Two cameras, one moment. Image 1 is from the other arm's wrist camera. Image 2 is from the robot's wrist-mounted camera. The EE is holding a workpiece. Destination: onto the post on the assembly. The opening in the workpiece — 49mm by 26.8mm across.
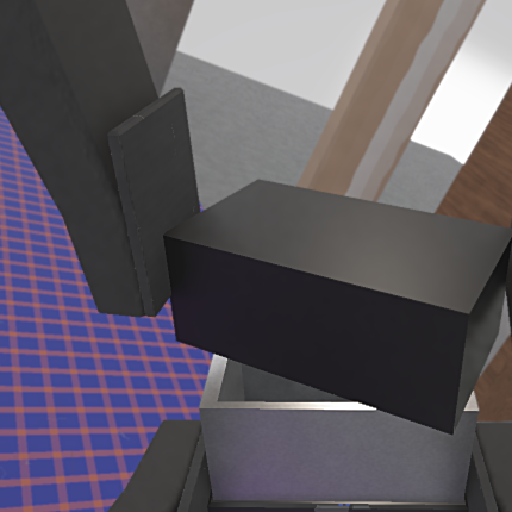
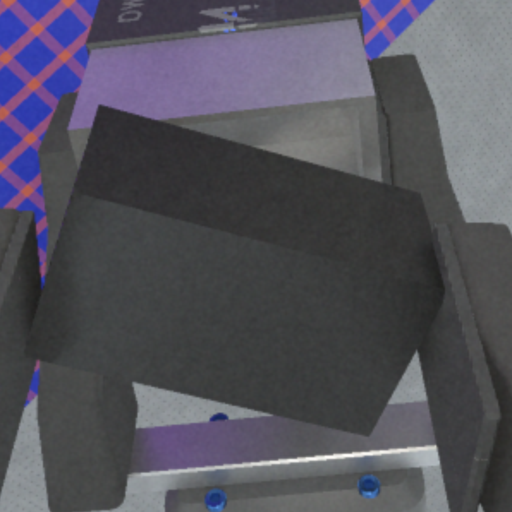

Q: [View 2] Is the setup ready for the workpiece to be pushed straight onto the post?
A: Not yet. Tilt the workpiece's rear end 3 deg away from the camera, pivoting on its leading end. Turn it 26 deg counterclockwise, as seen from its rear end. Shift the workpiece 2.7 mm toward the camera. Then push it straight on.
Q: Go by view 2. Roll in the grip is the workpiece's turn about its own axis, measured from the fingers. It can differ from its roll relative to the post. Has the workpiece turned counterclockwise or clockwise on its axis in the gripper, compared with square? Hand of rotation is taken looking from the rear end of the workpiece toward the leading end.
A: clockwise
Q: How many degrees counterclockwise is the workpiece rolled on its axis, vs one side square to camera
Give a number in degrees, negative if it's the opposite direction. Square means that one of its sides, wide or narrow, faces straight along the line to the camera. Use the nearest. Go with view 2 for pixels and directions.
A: -17
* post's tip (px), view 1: (338, 359)
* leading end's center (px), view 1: (339, 338)
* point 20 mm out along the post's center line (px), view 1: (339, 271)
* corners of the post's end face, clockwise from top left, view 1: (224, 316), (454, 318), (478, 410), (198, 408)
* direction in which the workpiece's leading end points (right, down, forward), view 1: [-0.01, 0.88, 0.47]
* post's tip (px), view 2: (231, 178)
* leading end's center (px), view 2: (234, 222)
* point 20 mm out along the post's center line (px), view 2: (230, 268)
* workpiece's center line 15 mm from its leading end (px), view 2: (233, 290)
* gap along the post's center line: 7.2 mm
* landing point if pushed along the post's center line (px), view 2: (234, 191)
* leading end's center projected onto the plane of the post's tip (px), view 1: (339, 368)
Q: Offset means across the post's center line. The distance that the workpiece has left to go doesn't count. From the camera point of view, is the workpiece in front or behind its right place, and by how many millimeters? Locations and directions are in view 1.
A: In front, 2.7 mm
